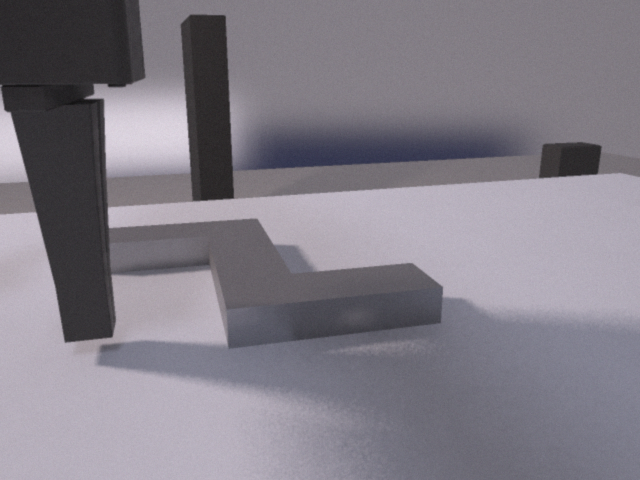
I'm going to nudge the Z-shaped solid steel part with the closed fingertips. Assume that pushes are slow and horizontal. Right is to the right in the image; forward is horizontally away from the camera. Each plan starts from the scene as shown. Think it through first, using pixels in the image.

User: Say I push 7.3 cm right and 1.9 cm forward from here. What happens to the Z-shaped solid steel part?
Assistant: Center of mass: [246, 268]
Path: [91, 330] to [307, 307]
Looking along the push, its line passes 4.8 cm right of the center of mass.
Pushing on the right turns it counterclockwise.
Answer: It slides, and turns counterclockwise by about 25° (seen from above).

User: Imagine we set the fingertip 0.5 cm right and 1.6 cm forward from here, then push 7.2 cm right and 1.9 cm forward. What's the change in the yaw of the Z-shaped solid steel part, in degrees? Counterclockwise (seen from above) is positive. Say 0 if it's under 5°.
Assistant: Center of mass: [246, 268]
Path: [121, 311] to [318, 291]
Looking along the push, its line passes 3.3 cm right of the center of mass.
Pushing on the right turns it counterclockwise.
Answer: 31

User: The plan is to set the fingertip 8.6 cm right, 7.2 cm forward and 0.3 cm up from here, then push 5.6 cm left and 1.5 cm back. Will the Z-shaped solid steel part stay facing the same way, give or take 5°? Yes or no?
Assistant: Center of mass: [246, 268]
Path: [337, 255] to [210, 266]
The line of the push goes through the center of mass.
That leaves almost no lever to turn it.
Answer: Yes

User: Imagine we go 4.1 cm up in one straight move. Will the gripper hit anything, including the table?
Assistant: Path of the gripper's tip: [91, 330] to [76, 211]
Height above the table: 0.7 cm to 4.9 cm
Nothing is in the way.
Answer: No.

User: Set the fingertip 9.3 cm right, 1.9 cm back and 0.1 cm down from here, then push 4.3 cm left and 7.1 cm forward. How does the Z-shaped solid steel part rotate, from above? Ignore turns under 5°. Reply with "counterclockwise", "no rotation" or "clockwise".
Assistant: Center of mass: [246, 268]
Path: [369, 360] to [255, 278]
The line of the push goes through the center of mass.
That leaves almost no lever to turn it.
Answer: no rotation
